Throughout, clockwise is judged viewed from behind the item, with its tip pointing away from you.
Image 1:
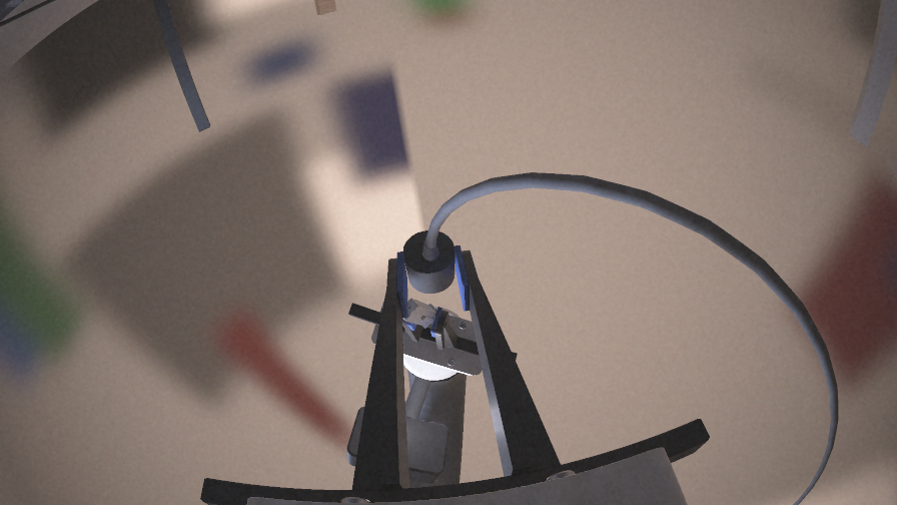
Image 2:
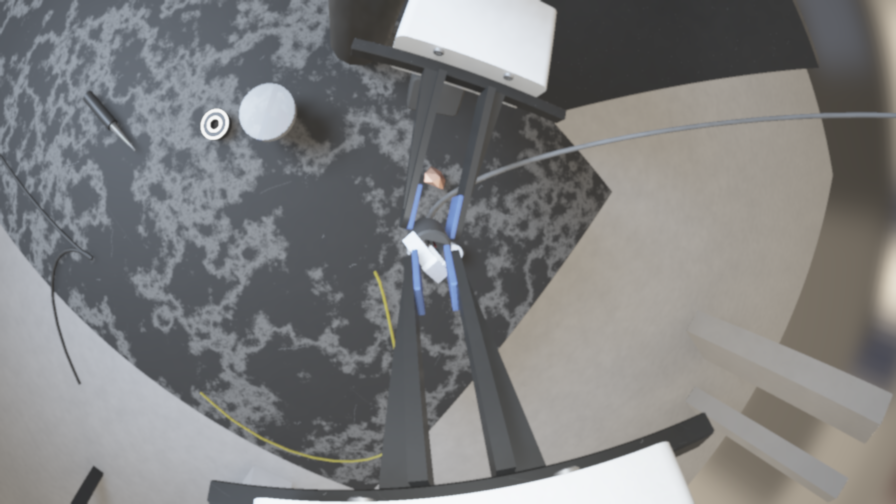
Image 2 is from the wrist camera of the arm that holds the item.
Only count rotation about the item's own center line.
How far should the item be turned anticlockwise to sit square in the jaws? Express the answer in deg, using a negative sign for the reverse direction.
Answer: -26.3
